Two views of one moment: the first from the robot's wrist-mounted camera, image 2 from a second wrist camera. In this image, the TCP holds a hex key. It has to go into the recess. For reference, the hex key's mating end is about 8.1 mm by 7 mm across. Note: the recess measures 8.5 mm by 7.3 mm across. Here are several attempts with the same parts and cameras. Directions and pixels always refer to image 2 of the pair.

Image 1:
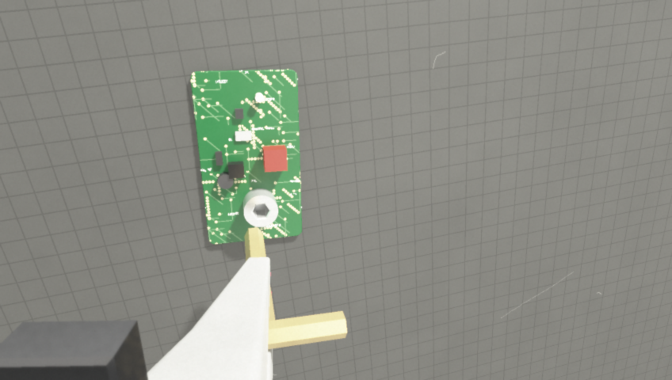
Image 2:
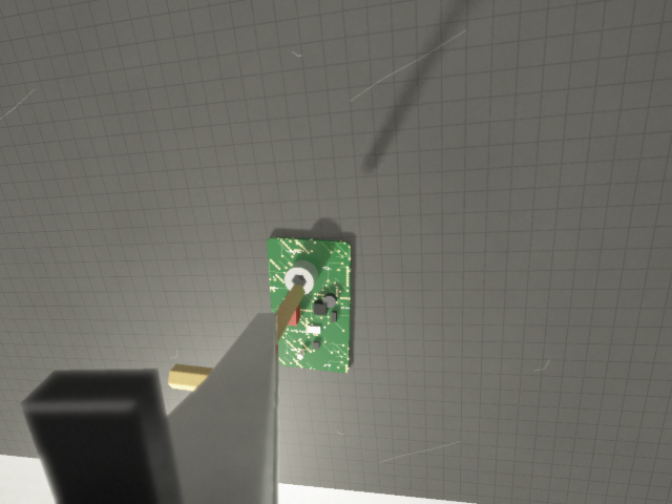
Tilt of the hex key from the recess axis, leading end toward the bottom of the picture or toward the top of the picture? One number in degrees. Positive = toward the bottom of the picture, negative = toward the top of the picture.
0
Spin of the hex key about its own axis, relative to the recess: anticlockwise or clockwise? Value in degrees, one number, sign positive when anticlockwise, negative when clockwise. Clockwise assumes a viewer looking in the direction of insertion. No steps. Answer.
0
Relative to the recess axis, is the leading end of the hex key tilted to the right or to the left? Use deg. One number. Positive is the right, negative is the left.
-1
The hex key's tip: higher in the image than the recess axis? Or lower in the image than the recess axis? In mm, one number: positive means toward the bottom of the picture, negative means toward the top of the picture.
-3.3
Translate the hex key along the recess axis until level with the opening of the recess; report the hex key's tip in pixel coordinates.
[307, 276]
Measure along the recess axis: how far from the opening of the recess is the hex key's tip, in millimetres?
18.1 mm

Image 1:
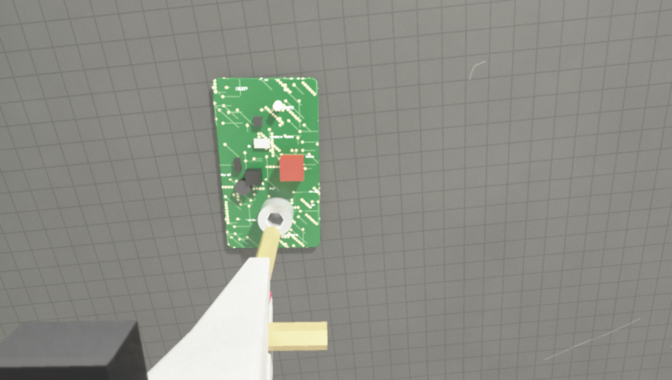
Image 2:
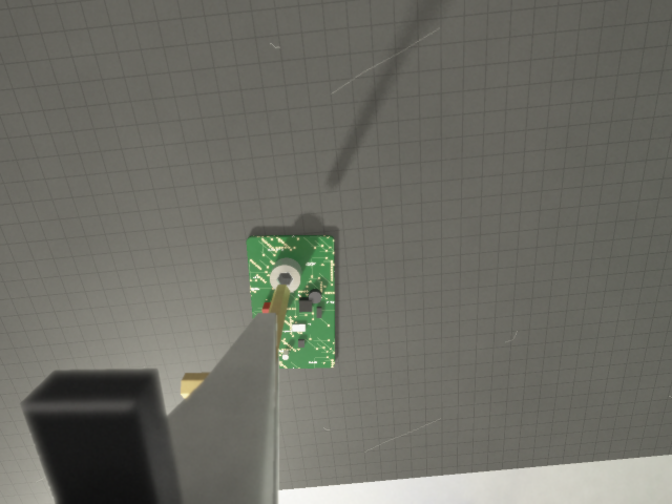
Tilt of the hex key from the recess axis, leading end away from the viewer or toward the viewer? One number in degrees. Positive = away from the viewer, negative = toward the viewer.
0
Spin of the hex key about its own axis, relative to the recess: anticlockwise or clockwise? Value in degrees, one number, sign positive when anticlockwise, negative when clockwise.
0
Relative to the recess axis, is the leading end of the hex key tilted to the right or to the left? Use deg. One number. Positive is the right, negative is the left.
0
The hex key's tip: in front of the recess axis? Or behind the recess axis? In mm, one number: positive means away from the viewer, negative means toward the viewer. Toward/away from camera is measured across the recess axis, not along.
0.0
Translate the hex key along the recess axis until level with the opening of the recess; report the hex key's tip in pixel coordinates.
[285, 279]
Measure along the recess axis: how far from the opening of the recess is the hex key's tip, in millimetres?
13.7 mm

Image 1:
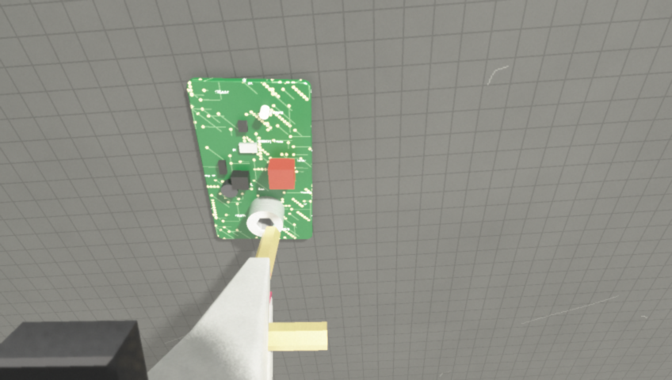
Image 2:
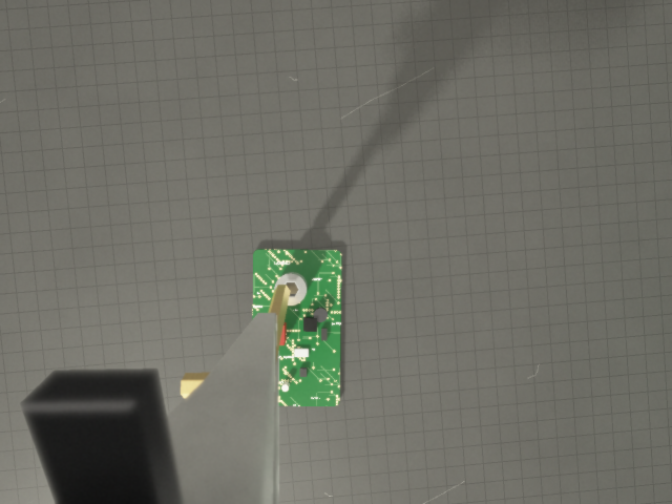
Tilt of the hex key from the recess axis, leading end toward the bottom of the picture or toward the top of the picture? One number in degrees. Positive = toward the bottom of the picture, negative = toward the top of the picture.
-19
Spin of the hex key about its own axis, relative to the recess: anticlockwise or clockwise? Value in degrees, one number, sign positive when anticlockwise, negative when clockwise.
1
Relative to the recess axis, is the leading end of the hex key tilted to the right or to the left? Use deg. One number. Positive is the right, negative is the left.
0
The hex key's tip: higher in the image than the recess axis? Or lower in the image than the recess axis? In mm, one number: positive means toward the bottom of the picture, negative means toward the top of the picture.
-0.2
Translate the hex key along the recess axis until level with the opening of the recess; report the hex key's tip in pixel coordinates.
[283, 289]
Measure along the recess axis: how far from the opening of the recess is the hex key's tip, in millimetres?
5.4 mm
